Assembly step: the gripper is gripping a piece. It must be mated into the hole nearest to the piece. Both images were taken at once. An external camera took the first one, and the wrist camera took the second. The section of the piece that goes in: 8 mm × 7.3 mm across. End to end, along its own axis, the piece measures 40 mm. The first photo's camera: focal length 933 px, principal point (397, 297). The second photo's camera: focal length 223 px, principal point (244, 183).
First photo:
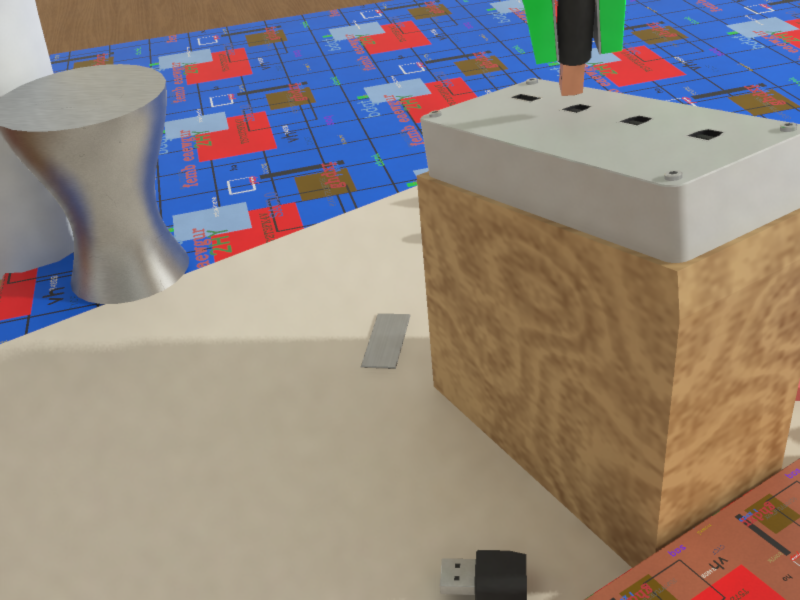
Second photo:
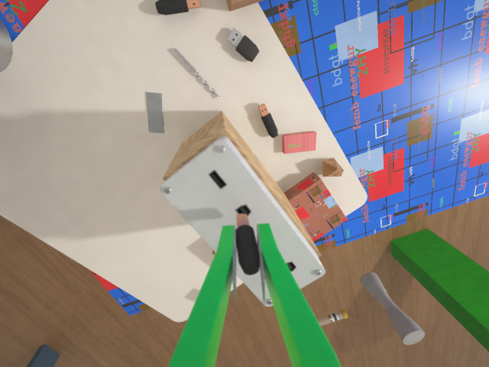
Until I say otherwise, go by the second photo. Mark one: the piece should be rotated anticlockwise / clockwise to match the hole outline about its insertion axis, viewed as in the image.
anticlockwise

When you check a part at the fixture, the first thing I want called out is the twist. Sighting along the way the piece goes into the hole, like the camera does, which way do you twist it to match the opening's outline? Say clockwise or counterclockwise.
counterclockwise

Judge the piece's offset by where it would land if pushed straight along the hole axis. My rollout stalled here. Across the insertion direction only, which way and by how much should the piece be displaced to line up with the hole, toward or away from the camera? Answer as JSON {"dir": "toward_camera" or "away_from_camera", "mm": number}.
{"dir": "toward_camera", "mm": 1.5}

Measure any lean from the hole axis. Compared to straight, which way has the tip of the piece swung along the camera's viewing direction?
Toward the camera

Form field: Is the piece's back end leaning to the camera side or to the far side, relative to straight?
The back end leans 16° to the far side.

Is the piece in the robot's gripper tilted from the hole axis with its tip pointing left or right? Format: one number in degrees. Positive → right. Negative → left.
-7

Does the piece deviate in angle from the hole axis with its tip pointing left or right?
Left
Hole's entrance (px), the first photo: (577, 108)
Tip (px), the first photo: (571, 89)
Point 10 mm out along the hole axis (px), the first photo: (574, 79)
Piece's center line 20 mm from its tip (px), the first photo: (574, 35)
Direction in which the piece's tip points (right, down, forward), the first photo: [0.07, 0.73, 0.68]
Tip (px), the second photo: (241, 218)
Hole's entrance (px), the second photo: (243, 211)
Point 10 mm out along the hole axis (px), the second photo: (244, 217)
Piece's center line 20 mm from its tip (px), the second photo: (246, 241)
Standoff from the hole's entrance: 7.1 mm
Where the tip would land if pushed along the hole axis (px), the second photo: (241, 213)
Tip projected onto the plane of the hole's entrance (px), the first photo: (572, 110)

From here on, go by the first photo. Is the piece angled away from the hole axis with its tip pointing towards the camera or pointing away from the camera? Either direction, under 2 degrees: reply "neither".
Away

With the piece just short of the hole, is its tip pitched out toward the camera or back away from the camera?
Back away from the camera
